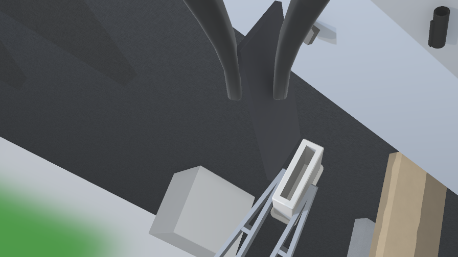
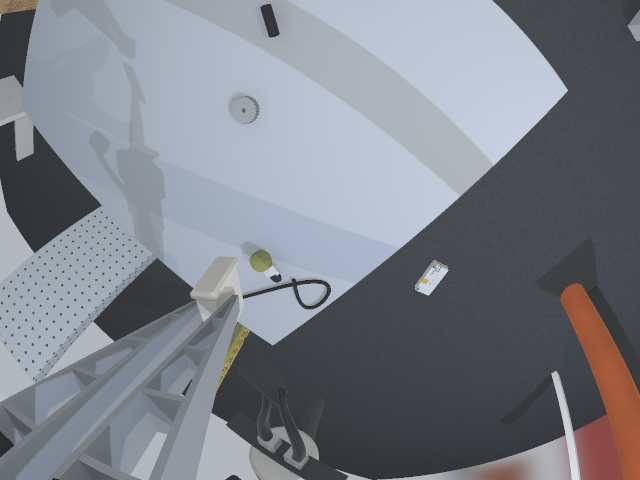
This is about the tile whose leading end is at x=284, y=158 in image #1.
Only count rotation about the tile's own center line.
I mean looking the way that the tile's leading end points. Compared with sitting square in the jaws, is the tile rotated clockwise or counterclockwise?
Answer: clockwise

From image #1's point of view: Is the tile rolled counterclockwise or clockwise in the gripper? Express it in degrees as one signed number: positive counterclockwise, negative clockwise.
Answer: -31

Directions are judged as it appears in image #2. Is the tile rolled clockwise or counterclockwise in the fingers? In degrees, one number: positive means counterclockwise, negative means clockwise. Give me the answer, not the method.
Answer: +31

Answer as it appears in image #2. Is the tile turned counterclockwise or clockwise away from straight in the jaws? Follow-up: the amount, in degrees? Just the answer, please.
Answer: 31° counterclockwise

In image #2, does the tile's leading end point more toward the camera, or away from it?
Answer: toward

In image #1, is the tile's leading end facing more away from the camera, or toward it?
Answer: away
